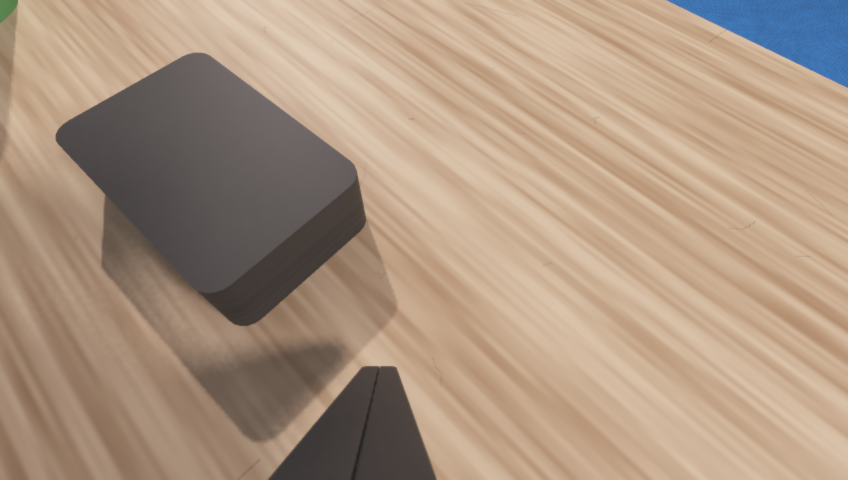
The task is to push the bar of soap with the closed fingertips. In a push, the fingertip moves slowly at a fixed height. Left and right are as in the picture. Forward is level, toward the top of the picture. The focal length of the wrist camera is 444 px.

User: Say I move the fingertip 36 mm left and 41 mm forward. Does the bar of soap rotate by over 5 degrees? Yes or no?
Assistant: No
